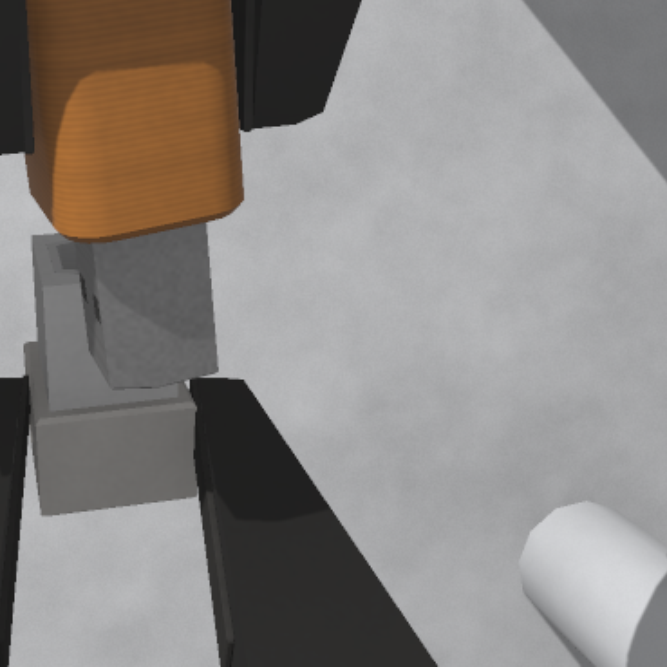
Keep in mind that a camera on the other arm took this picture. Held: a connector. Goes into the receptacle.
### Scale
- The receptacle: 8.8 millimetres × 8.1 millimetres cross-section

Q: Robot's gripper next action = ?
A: Swing the connector's tail end 5° right, pivoting on its tip. Roll it 7° clockwise, as seen from its tail end. Shift the connector 3.8 mm left and 25.2 mm to the far side. Then guide it straight in.
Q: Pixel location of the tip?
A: (148, 360)
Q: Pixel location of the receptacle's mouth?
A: (99, 253)
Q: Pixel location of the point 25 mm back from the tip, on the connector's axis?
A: (110, 4)
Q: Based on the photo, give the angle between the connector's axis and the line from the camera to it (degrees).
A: 61°
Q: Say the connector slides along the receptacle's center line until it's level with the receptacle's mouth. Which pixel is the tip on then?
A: (149, 386)
